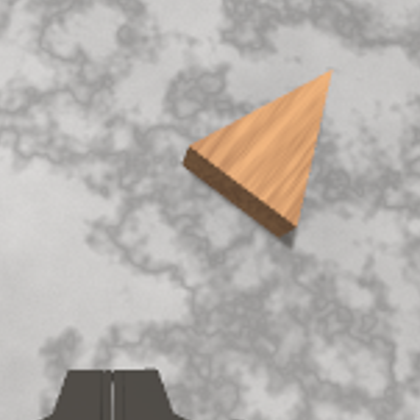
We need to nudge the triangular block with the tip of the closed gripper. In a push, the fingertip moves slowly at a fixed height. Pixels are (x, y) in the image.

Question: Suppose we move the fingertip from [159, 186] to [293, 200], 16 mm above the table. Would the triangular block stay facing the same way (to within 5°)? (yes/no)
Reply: no

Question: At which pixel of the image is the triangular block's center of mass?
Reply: [264, 156]

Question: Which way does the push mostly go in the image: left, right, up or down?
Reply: right
